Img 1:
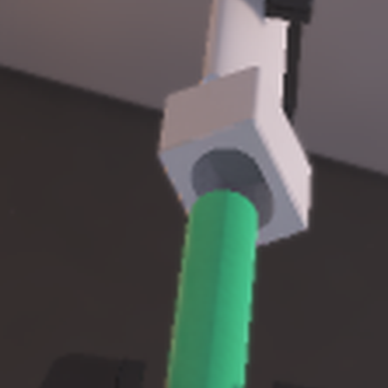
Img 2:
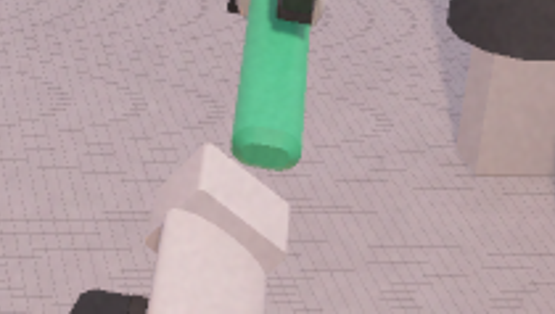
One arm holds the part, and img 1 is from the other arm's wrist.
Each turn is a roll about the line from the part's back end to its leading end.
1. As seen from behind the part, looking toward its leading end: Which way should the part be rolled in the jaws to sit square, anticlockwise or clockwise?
Anticlockwise
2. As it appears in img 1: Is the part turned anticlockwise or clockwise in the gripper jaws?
Anticlockwise
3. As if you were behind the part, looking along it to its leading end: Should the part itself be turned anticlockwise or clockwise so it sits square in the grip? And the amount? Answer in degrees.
Anticlockwise, 31.1°
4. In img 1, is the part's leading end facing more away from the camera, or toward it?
Toward
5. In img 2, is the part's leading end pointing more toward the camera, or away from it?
Away
